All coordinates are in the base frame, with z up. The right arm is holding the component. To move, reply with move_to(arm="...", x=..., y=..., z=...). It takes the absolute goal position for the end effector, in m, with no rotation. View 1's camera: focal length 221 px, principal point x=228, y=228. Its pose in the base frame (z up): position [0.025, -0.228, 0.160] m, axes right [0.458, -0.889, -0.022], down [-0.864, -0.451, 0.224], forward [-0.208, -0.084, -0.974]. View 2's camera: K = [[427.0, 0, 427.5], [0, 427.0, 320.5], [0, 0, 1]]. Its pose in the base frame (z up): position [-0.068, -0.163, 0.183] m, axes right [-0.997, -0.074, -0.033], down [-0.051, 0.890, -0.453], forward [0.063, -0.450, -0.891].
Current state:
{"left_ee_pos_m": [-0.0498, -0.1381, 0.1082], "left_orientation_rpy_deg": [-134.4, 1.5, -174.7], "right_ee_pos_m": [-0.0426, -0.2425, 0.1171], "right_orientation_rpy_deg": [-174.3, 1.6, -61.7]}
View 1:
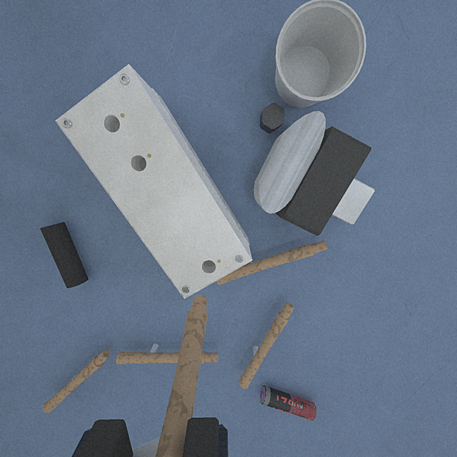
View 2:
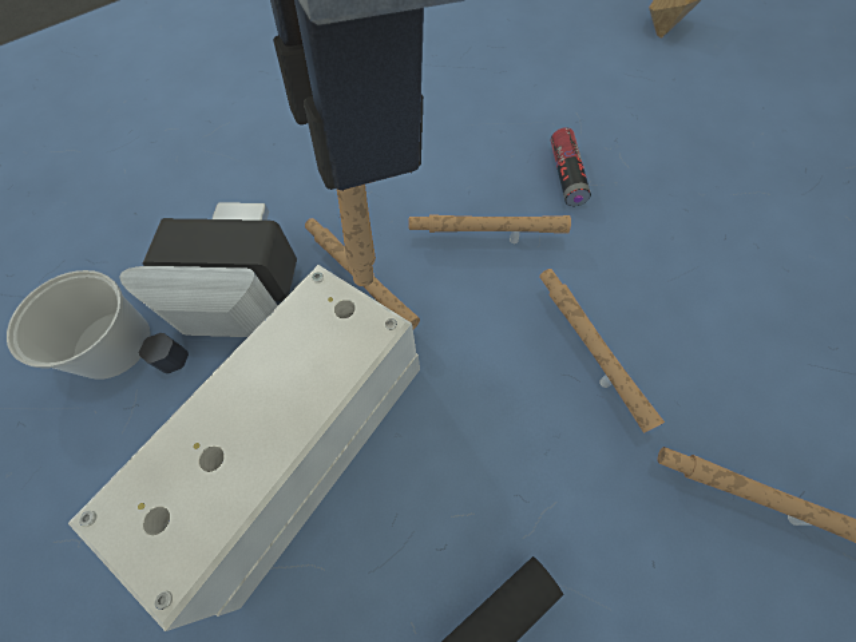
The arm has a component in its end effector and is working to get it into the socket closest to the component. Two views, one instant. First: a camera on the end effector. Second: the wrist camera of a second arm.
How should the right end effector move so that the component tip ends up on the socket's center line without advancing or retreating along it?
move_to(arm="right", x=-0.0325, y=-0.2400, z=0.1171)

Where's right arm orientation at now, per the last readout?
[-174.3, 1.6, -61.7]
